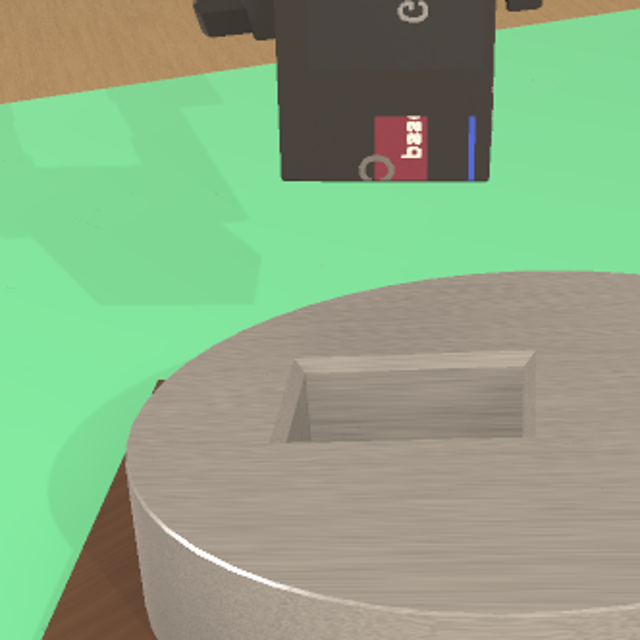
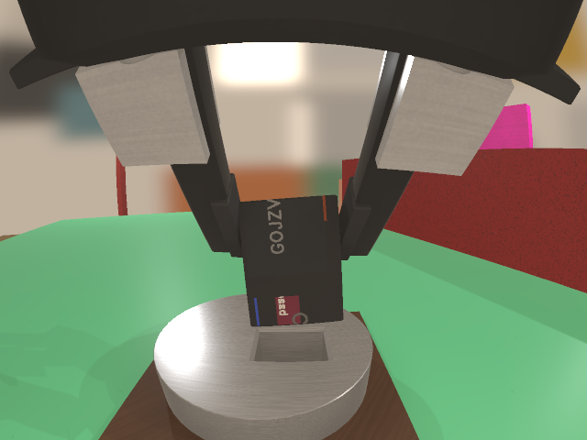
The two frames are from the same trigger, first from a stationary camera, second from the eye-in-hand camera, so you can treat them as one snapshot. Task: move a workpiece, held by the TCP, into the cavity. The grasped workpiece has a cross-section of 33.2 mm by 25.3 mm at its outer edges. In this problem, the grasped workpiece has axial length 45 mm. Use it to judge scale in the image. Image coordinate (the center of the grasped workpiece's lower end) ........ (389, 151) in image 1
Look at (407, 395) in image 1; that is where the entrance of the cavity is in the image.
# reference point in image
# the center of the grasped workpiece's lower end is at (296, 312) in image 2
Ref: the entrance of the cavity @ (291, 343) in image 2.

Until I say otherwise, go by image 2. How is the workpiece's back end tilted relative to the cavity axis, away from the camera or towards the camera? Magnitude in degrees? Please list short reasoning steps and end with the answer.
Leading end at (296, 312)
30 mm back along its center line: (291, 238)
If it were straight, that would be at (296, 239)
The difference has a component of 1.9 px away from the camera
At about 0.6 px/mm, that's 1.9 / 0.6 = 3.2 mm
Its back end leans asin(3.2 / 30) = 6° that way, so its leading end points towards the camera
So: away, 6°

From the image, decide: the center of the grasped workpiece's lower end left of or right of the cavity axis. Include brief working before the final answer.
Leading end at (296, 312), cavity at (291, 343)
Gap along the axis ≈ 33.0 mm
Pushed straight in, it lands at (297, 373)
Its miss has a component of 5.4 px right
Scale that way ≈ 2.04 px/mm
Offset = 5.4 / 2.04 = 2.6 mm
So: right

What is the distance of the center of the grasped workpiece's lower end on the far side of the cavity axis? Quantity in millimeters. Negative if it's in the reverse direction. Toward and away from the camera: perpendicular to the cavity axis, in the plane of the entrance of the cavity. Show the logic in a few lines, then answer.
Image 2: leading end at (296, 312), cavity at (291, 343)
Image 1: leading end at (389, 151), cavity at (407, 395)
Let g be the gap along the axis, d the offset away from image 2's camera, and s the offset to the right in image 2
s ≈ 2.7 mm
In image 2 it looks 12.5 mm out along the axis: 0.82 g + 0.57 d - 0.01 s = 12.5
In image 1 it looks 40.6 mm out along the axis: 0.91 g - 0.42 d + 0.04 s = 40.6
Solving: g = 32.8 mm, d = -25.3 mm
So: -25.3
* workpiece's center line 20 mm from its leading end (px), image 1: (388, 35)
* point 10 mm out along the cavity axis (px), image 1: (403, 338)
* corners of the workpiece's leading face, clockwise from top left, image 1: (301, 123), (489, 123), (485, 182), (285, 181)
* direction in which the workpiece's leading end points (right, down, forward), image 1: [0.08, 0.84, 0.54]
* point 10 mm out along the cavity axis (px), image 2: (290, 327)
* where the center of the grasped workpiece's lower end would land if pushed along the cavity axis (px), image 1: (401, 334)

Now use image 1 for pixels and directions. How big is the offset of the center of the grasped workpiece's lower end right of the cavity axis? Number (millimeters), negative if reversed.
-0.3

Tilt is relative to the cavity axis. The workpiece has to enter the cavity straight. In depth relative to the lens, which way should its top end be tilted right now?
Away from the lens

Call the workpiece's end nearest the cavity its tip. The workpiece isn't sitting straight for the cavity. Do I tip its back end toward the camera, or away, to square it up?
Away
